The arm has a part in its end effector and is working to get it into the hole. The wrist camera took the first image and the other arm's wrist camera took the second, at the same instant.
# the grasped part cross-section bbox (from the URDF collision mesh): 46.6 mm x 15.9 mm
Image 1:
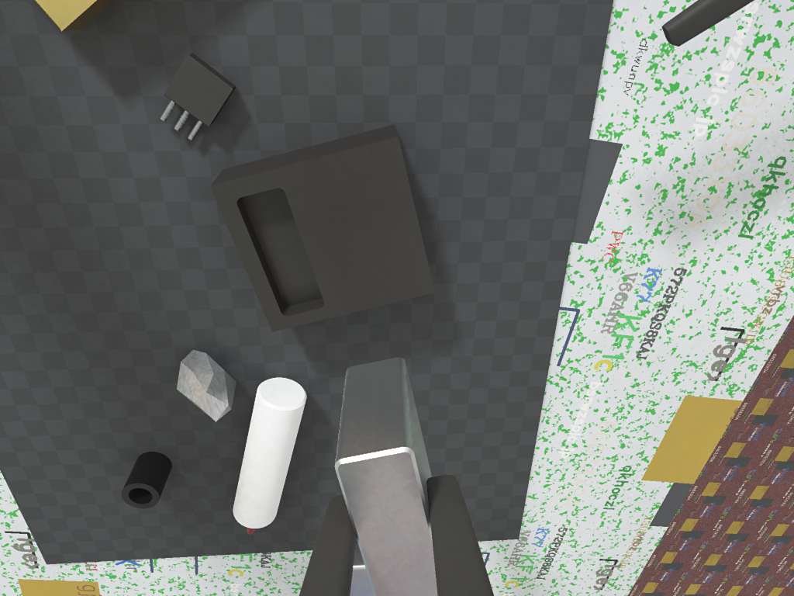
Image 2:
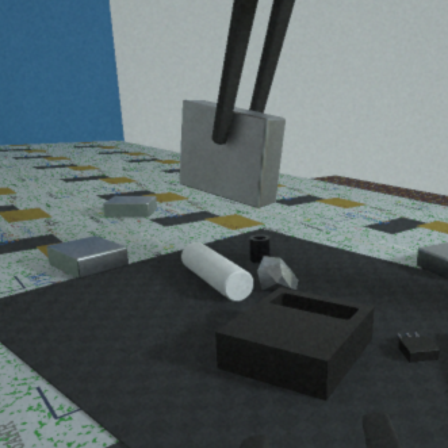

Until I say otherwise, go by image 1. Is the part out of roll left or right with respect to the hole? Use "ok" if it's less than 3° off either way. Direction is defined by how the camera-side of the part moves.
ok
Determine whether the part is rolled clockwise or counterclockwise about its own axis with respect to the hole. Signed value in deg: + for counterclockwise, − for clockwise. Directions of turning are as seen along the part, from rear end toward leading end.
-2
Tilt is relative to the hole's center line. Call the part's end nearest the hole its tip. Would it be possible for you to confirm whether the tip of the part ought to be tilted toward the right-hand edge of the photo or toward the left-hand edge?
It ought to be tilted toward the left-hand edge.
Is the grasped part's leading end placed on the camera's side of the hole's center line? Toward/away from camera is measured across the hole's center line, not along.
no
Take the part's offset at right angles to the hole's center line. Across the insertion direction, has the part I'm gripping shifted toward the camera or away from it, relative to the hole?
It has shifted away from the camera.
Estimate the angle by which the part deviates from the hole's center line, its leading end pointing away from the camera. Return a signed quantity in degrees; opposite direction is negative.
8
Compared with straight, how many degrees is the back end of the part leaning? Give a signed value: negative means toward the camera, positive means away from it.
-8°
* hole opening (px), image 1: (282, 256)
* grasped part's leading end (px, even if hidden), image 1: (392, 434)
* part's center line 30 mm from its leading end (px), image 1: (395, 513)
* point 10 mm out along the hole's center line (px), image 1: (279, 268)
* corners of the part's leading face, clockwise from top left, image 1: (347, 368), (402, 357), (433, 493), (384, 502)
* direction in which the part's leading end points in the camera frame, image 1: [-0.03, -0.36, 0.93]
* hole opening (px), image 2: (313, 305)
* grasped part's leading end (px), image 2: (226, 193)
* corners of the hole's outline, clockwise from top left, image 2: (267, 302), (282, 292), (359, 308), (348, 320)
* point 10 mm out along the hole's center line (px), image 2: (313, 288)
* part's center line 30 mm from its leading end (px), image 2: (232, 129)
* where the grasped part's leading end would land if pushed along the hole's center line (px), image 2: (231, 312)
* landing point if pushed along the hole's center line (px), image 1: (383, 317)
